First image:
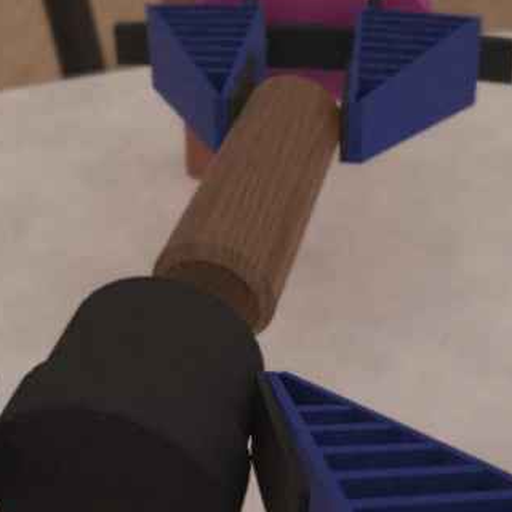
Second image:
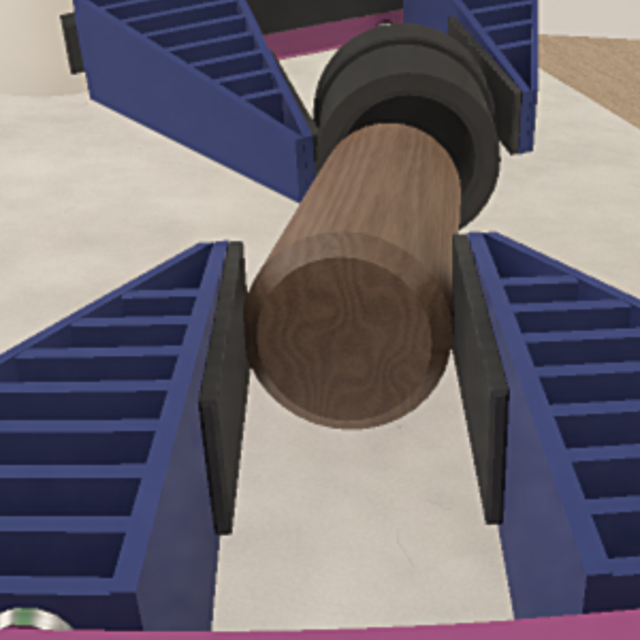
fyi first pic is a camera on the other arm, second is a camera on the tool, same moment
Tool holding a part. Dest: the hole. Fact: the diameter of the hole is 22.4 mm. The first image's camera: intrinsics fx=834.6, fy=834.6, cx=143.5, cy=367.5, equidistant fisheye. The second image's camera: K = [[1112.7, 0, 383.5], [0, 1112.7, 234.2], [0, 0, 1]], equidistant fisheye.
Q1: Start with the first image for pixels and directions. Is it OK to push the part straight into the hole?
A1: Not yet. Swing the part's rear end 3° left and 10° away from the camera, pivoting on its leading end. Shift the part 3 mm left and 2 mm away from the camera. Then slide it straight in.
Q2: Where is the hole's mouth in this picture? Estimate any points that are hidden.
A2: (164, 362)
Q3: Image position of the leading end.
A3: (208, 301)
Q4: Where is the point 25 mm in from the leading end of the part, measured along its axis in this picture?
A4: (250, 213)
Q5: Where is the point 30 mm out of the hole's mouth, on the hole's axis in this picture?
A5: (207, 260)
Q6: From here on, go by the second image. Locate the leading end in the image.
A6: (390, 190)
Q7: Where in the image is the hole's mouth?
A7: (409, 162)
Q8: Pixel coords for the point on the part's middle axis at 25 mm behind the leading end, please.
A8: (376, 235)
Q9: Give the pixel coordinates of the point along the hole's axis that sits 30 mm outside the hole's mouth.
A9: (418, 235)
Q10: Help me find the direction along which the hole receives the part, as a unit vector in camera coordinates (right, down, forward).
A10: [-0.02, -0.41, 0.91]
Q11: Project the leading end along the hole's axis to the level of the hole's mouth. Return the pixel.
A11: (388, 155)
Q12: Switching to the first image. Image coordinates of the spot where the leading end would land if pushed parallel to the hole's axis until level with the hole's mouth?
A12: (186, 358)
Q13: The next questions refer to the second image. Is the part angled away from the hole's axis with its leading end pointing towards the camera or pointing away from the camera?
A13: away
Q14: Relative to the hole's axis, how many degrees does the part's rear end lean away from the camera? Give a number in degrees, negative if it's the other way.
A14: -9
